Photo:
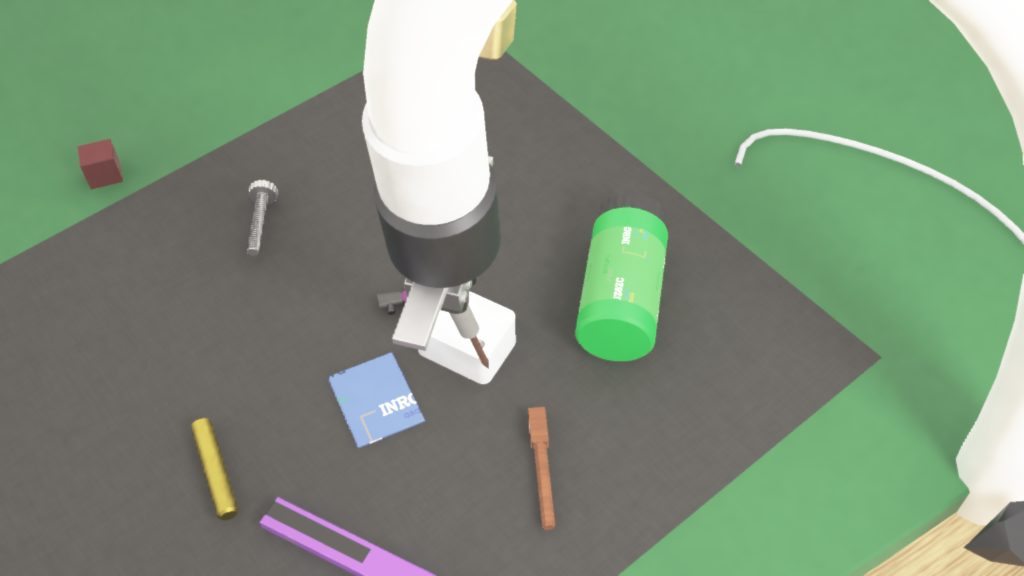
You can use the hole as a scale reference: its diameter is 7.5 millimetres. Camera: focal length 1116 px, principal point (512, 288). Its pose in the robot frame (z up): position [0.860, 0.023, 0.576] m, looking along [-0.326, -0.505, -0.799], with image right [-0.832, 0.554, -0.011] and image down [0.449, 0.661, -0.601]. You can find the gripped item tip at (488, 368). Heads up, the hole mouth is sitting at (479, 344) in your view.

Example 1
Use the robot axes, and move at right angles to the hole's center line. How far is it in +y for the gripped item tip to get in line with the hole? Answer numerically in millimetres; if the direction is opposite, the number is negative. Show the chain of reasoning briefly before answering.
Move right ≈ -4.7 mm, along [-0.87, 0.50, 0.00]
Move away from the camera ≈ 17.5 mm, along [-0.50, -0.87, 0.00]
y: -4.7 × 0.5 + 17.5 × -0.87 = -17.6 mm
Answer: -17.6
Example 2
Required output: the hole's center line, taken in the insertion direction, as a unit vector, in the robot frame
[0.00, 0.00, -1.00]
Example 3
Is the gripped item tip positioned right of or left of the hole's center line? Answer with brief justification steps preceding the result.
Tip at (488, 368), hole at (479, 344)
Gap along the axis ≈ 0.2 mm
Pushed straight in, it lands at (488, 368)
Its miss has a component of 8.0 px right
Scale that way ≈ 1.7 px/mm
Offset = 8.0 / 1.7 = 4.7 mm
Answer: right
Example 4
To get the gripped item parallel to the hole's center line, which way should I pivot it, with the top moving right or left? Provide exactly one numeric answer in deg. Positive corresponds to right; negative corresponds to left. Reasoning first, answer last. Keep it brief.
Tip at (488, 368)
50 mm back along its center line: (464, 320)
If it were straight, that would be at (485, 318)
The difference has a component of 21.4 px left
At about 1.82 px/mm, that's 21.4 / 1.82 = 11.8 mm
Its top leans asin(11.8 / 50) = 14° that way, so its tip points right
Answer: 14
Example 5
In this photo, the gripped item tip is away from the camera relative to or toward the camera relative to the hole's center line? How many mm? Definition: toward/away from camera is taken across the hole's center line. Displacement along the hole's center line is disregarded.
17.5 mm toward
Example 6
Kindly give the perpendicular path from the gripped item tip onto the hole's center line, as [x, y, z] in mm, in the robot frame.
[-4.7, -17.5, 0.0]
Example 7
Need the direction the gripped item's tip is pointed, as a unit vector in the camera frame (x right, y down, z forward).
[0.25, 0.59, 0.77]
